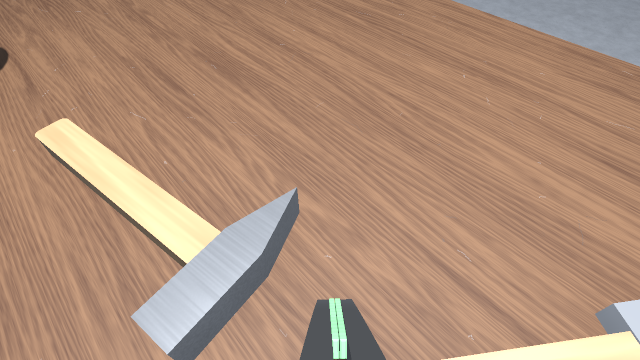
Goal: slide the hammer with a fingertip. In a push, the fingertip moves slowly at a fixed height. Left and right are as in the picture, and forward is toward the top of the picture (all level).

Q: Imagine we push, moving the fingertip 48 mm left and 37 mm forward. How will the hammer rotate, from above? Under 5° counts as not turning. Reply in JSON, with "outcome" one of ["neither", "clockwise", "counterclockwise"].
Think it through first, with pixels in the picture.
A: The push goes from (334, 305) to (235, 232).
In the picture, it goes mostly left.
The center of mass is at (212, 265).
The push's line passes above the center of mass.
Pushing left, above the center of mass, turns it counterclockwise.
Answer: {"outcome": "counterclockwise"}
